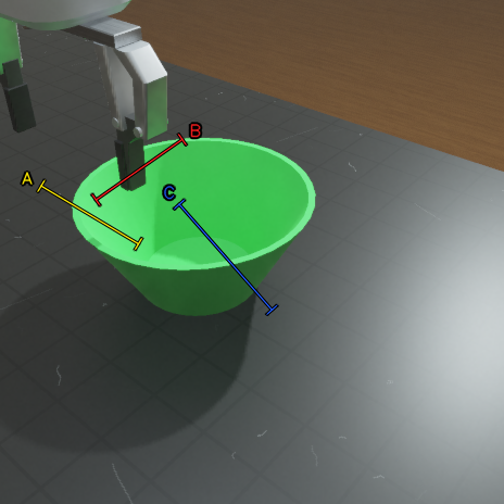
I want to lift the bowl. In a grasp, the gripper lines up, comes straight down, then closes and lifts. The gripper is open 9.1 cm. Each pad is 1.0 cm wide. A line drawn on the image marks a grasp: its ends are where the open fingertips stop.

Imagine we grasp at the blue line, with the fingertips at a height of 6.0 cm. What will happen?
The fingers miss it, and close on air.
